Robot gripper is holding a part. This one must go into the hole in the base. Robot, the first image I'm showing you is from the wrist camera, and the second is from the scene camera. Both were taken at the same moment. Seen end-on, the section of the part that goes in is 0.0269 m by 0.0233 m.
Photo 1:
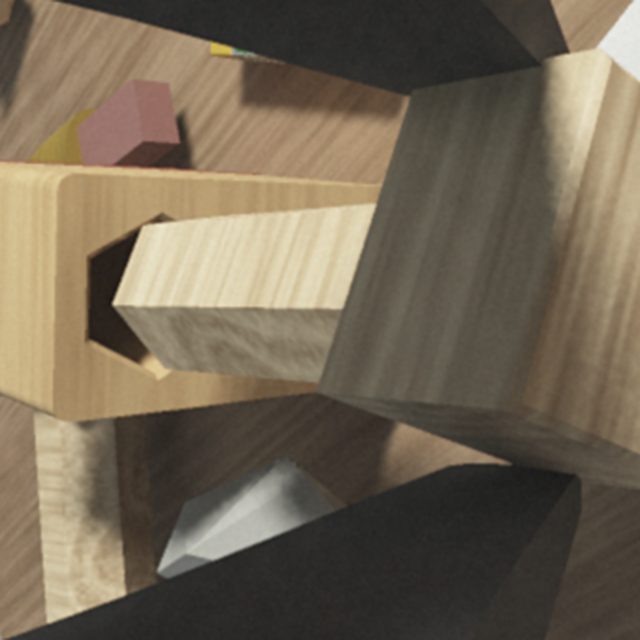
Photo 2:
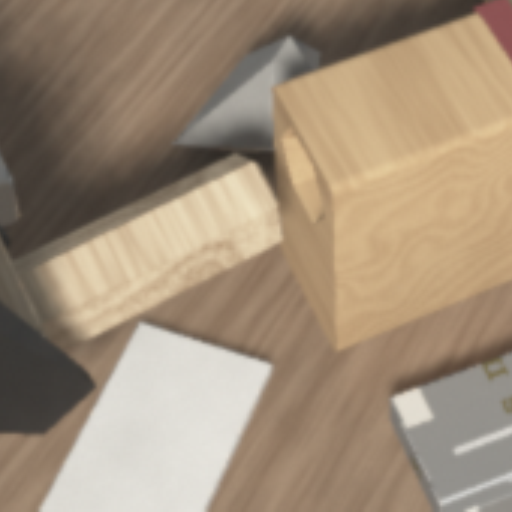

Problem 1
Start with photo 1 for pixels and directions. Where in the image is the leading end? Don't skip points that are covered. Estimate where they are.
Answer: (189, 291)
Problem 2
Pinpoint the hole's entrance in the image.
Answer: (160, 296)
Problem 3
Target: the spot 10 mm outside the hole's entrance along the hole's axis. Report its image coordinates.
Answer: (189, 303)
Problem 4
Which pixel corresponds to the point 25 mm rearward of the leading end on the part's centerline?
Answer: (274, 291)
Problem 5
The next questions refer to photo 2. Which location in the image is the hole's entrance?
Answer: (302, 176)
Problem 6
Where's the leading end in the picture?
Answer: (262, 195)
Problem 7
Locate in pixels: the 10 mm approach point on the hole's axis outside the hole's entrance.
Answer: (268, 188)
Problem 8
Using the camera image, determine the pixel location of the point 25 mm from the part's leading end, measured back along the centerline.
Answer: (179, 236)
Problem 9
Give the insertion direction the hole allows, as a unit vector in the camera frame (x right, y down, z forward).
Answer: [0.90, -0.28, 0.34]
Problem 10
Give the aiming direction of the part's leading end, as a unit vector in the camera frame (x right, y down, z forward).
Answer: [0.84, -0.35, 0.41]
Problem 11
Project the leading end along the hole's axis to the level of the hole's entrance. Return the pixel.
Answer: (306, 178)
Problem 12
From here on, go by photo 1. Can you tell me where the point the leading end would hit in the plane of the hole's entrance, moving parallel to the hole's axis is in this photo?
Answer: (150, 282)
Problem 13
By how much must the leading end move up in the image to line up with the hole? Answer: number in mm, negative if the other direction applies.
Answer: -2.0
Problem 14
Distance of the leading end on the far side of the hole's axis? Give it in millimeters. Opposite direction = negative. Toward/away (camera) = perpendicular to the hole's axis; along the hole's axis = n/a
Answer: -2.3
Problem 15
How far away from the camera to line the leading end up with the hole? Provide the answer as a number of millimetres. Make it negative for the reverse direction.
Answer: 2.3
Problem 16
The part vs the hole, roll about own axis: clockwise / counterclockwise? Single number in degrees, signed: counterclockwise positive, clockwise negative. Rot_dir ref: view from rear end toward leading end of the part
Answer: -23
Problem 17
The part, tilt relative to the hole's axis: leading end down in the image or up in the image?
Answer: Down
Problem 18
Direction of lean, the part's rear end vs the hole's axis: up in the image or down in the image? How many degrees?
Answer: 6 degrees up
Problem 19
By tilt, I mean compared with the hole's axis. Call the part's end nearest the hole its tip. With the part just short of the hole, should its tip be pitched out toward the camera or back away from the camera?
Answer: Out toward the camera
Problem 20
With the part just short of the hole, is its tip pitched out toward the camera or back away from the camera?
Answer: Back away from the camera
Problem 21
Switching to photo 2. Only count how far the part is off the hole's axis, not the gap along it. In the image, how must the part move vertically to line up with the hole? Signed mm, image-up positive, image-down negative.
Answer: +1.0 mm
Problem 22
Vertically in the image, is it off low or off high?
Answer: Low
